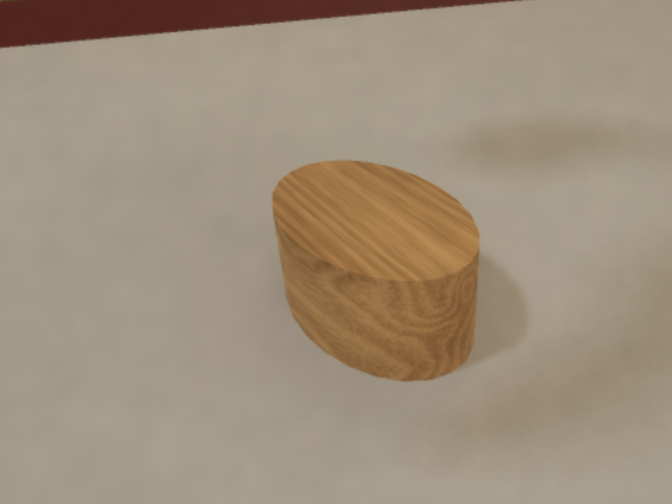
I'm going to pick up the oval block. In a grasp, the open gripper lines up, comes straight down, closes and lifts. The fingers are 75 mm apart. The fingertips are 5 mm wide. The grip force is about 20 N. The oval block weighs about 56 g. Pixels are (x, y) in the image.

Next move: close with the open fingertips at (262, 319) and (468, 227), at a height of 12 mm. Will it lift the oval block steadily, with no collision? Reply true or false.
true
